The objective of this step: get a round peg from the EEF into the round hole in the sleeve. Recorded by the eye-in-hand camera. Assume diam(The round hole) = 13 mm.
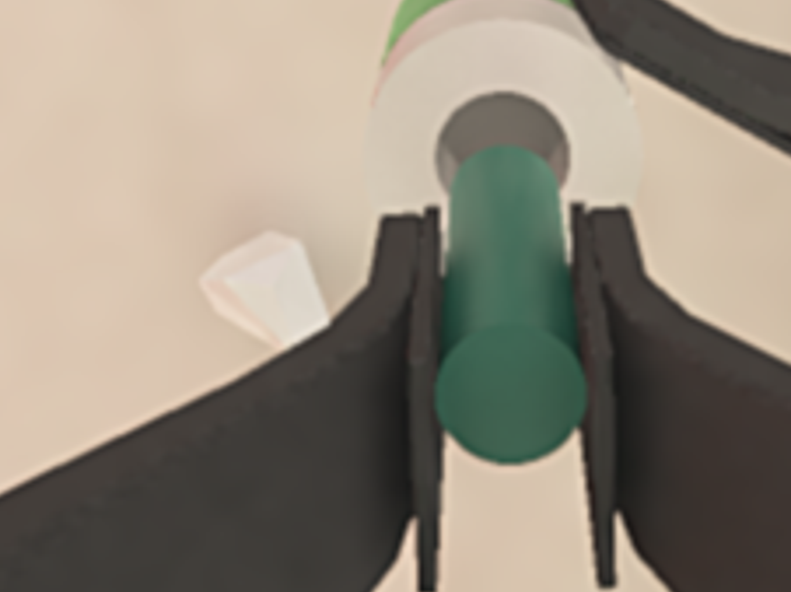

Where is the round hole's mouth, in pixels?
(502,157)

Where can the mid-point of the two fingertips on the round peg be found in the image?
(507,298)

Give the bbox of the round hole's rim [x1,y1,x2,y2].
[434, 91, 570, 223]

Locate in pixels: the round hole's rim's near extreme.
(500,91)

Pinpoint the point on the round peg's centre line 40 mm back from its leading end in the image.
(509,358)

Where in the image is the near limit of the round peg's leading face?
(503,145)

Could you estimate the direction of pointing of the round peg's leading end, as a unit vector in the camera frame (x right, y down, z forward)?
[-0.02, -0.21, 0.98]

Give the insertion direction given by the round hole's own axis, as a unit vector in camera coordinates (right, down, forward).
[-0.02, -0.21, 0.98]

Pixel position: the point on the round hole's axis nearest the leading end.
(503,179)

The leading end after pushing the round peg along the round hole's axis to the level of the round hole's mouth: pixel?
(504,176)

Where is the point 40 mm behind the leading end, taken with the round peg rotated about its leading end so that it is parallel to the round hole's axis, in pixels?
(509,358)

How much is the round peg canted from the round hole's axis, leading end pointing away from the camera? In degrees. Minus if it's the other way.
0

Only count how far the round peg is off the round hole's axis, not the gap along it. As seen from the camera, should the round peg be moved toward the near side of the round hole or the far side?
near

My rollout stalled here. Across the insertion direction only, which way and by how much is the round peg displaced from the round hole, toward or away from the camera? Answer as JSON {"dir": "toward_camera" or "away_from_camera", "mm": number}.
{"dir": "away_from_camera", "mm": 1.9}
